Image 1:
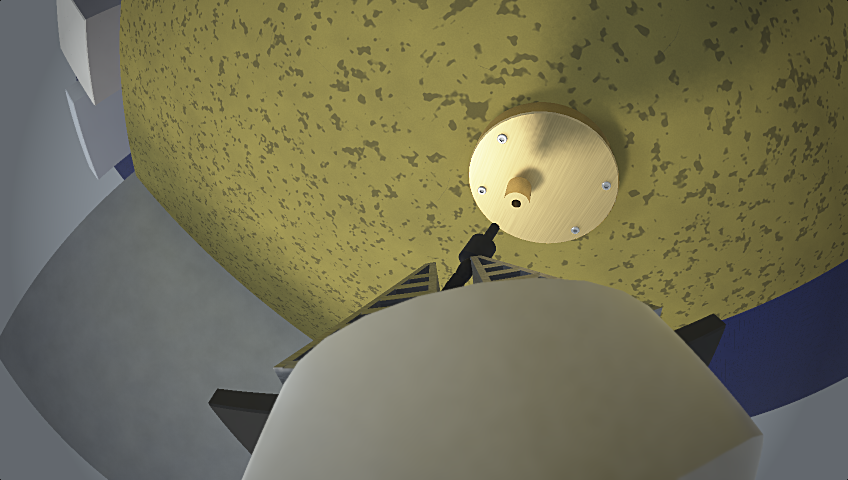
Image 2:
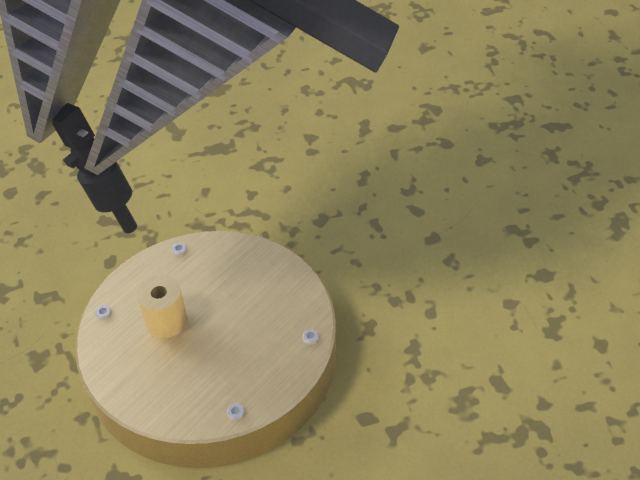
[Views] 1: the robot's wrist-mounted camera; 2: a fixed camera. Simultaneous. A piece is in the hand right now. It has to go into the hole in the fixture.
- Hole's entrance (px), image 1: (516, 203)
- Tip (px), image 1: (495, 226)
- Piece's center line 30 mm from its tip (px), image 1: (463, 273)
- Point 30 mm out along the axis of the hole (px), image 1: (507, 243)
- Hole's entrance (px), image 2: (158, 292)
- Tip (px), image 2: (130, 228)
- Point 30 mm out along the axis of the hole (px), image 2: (141, 228)
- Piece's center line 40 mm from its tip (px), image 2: (70, 124)
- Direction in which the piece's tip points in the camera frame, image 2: [0.26, 0.69, 0.68]
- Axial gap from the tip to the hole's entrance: 23.9 mm
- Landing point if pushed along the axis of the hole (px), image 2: (145, 278)
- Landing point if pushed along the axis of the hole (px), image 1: (503, 196)
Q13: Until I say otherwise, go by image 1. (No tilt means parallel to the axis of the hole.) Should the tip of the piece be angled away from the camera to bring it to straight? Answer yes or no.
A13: yes
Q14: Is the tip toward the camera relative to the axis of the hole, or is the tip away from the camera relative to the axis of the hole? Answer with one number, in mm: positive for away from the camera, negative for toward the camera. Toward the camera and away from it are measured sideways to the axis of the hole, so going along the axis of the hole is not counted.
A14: -2.6
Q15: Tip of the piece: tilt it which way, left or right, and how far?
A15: 13° to the left
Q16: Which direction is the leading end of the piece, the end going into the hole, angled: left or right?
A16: right
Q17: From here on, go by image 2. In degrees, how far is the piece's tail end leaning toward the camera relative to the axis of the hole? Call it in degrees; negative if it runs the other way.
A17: -8
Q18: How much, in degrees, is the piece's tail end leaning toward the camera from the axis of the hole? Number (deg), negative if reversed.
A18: -8
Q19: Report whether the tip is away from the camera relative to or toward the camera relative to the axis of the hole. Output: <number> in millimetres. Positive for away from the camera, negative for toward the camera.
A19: 7.1
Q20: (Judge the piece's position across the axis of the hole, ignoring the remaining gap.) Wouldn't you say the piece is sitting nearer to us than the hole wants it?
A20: No
